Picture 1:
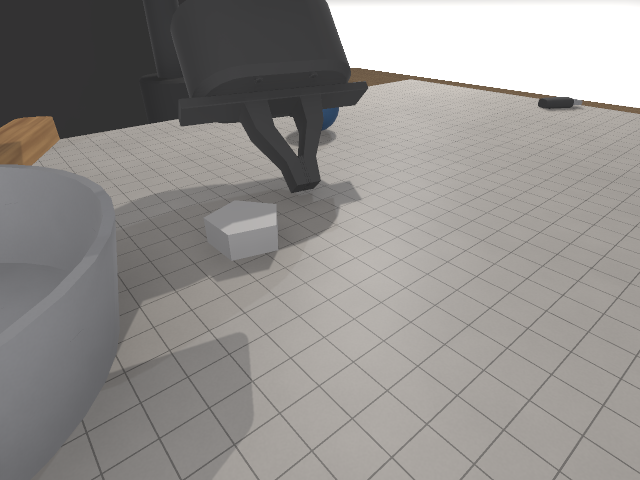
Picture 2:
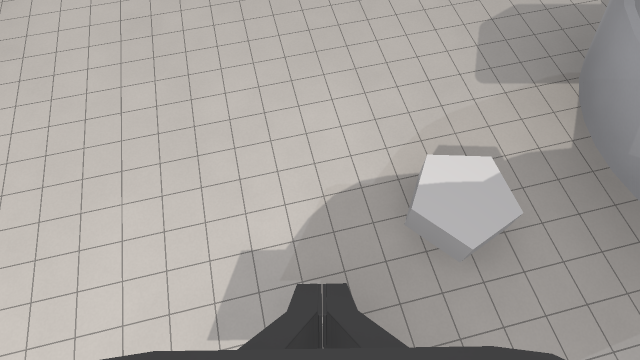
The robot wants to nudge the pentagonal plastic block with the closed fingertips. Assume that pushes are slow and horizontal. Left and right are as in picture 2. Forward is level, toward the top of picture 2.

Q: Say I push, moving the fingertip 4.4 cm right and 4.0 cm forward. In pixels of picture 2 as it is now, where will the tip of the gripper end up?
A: [445, 190]

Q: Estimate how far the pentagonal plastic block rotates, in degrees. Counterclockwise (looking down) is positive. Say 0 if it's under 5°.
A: -38
